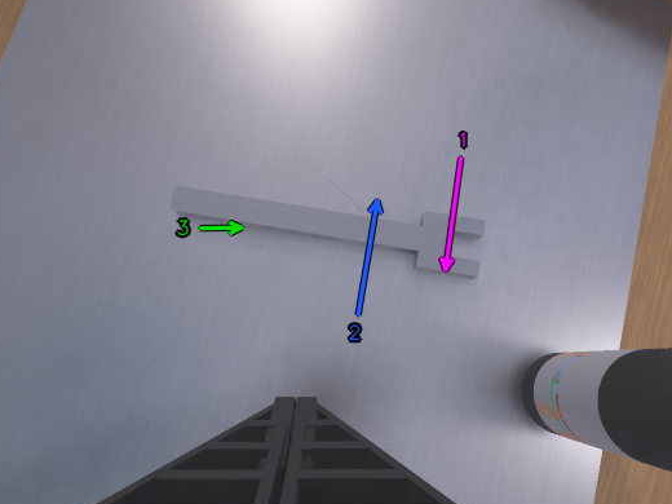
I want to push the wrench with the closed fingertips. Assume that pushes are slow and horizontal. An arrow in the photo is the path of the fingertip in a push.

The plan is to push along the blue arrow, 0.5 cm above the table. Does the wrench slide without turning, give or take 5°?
No
